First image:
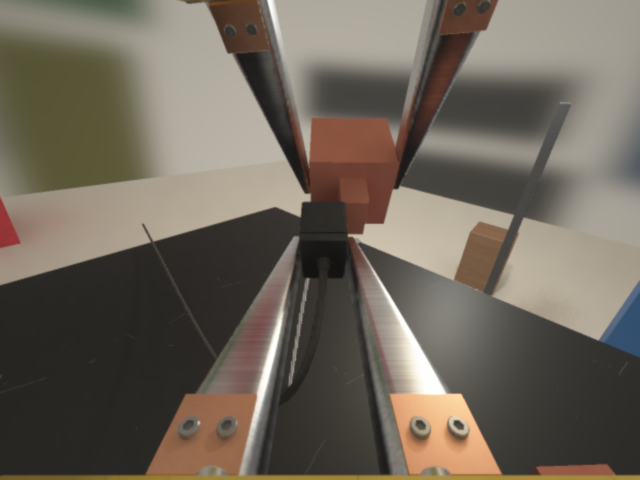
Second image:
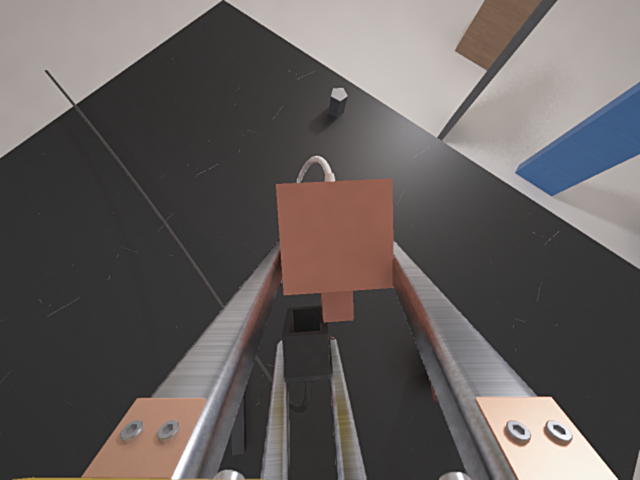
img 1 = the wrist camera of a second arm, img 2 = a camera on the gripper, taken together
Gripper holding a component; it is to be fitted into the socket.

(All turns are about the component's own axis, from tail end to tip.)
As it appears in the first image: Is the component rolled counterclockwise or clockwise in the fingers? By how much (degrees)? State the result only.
clockwise, 5.2°

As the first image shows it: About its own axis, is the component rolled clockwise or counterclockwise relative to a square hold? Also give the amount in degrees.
clockwise, 5.2°
